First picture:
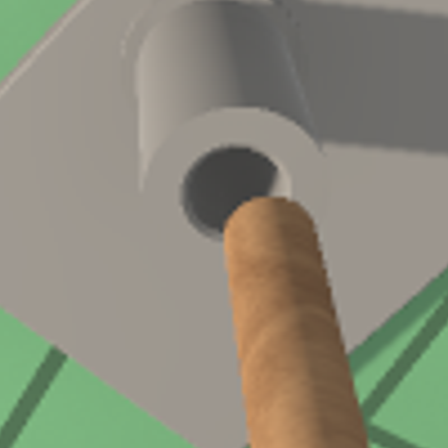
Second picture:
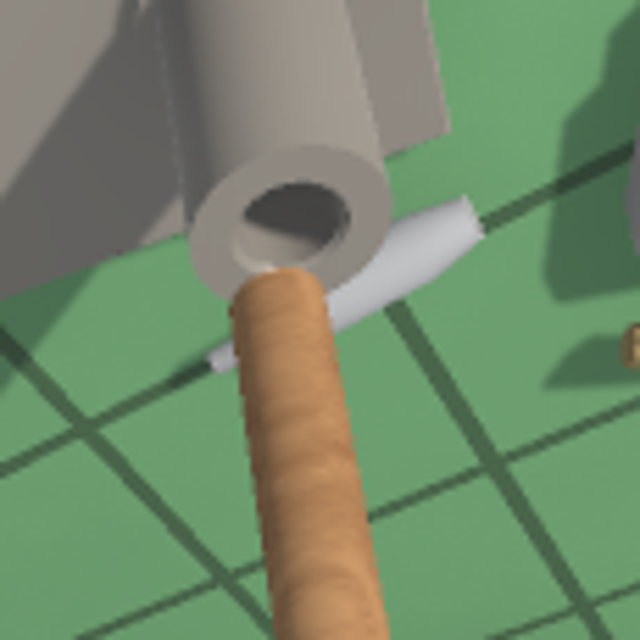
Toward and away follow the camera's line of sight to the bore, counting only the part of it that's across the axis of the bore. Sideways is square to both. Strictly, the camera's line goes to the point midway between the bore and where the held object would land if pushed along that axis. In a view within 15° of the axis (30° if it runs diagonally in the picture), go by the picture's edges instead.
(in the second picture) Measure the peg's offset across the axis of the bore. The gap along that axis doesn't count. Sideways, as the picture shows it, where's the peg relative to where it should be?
Too far left
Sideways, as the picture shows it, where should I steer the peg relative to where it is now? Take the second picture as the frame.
Further right
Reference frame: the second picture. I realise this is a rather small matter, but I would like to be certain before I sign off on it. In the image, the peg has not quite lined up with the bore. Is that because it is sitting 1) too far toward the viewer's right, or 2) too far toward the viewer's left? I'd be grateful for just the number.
2
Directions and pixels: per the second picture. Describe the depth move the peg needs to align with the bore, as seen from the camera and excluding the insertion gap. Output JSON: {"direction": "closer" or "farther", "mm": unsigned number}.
{"direction": "closer", "mm": 1}
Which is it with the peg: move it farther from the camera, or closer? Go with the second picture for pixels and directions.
Move it closer to the camera, 1 mm.
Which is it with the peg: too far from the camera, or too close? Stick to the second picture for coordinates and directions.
Too far from the camera, 1 mm.
